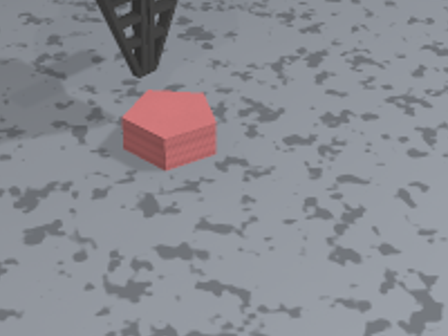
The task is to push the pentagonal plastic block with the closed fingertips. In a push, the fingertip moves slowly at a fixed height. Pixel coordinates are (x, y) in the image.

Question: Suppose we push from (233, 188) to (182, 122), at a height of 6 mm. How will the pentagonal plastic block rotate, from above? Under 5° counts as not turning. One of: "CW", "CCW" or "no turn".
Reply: CCW
